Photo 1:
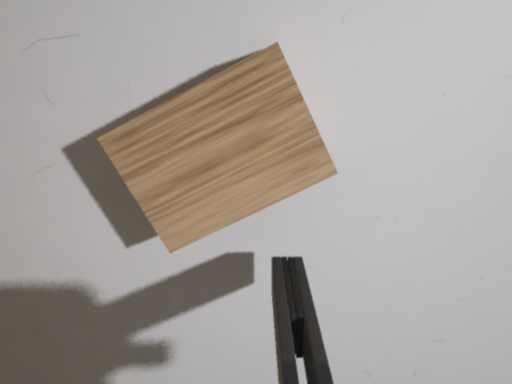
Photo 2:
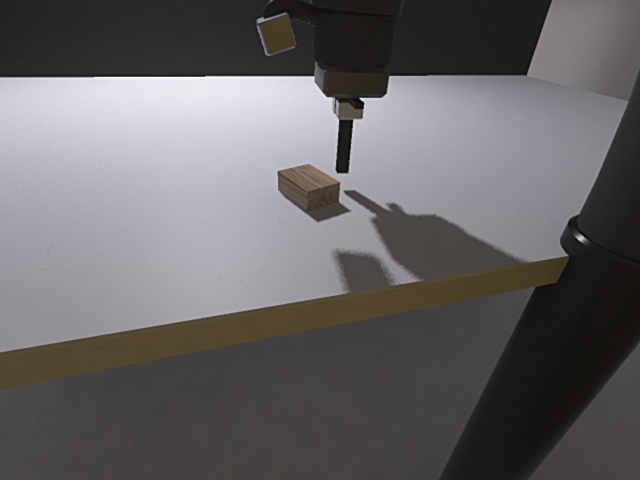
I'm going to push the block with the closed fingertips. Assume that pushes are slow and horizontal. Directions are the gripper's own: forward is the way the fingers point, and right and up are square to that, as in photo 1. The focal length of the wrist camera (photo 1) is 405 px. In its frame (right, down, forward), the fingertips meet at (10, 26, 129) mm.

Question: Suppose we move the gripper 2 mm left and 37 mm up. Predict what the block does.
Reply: It slides, and turns counterclockwise by about 25° (seen from above).

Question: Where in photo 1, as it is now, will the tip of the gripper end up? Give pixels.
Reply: (283, 161)

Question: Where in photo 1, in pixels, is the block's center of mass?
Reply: (222, 148)

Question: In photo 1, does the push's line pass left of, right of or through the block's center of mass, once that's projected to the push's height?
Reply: Right of it

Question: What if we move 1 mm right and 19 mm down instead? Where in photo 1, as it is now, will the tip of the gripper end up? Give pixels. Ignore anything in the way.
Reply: (287, 323)

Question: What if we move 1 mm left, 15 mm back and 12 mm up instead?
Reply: (286, 260)

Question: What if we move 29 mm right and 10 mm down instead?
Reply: (375, 301)
